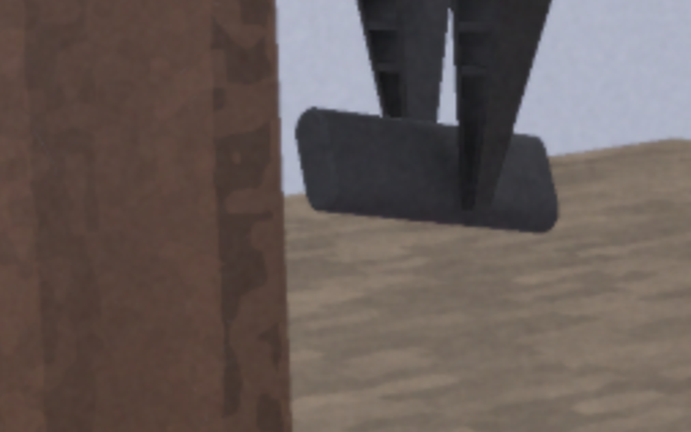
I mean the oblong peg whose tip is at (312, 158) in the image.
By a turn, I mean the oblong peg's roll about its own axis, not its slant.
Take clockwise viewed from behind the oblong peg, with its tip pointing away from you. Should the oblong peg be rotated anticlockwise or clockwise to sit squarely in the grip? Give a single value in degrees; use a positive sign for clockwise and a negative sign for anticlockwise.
-24.3
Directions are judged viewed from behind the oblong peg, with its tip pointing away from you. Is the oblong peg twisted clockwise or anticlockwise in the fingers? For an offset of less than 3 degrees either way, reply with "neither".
clockwise
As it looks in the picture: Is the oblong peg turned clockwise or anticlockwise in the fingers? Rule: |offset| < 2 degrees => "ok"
anticlockwise
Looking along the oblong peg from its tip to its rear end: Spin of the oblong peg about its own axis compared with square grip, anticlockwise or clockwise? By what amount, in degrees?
anticlockwise, 24.3 degrees
